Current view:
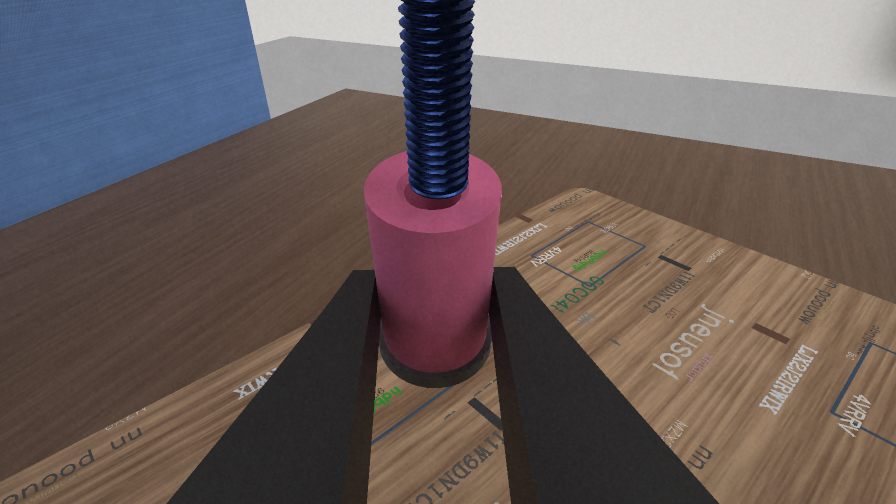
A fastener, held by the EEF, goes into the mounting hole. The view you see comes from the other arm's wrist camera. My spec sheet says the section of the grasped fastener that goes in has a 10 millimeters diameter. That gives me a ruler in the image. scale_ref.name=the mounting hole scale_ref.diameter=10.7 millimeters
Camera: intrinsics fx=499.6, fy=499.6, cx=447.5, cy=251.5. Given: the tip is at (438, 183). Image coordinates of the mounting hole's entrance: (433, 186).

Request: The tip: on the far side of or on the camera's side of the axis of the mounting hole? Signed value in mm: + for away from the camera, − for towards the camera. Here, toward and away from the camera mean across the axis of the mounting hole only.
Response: -6.6

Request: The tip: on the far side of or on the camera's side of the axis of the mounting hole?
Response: Camera's side

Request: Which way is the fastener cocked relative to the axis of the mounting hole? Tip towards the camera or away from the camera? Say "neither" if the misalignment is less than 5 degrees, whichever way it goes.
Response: neither

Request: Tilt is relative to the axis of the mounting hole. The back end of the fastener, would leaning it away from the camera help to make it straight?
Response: No

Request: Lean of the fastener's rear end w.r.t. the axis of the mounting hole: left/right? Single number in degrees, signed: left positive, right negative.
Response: 0

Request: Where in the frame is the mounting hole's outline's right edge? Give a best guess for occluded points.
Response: (462, 186)

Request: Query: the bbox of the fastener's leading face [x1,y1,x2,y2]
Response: [409, 167, 467, 200]

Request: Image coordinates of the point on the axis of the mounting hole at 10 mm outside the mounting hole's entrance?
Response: (432, 138)

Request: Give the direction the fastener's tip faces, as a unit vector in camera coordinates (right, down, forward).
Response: [0.00, 0.75, 0.67]

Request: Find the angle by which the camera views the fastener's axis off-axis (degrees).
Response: 56 degrees

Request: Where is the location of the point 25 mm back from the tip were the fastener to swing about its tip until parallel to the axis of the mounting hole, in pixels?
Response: (437, 27)

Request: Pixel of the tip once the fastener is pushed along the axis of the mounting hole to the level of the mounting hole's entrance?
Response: (438, 209)
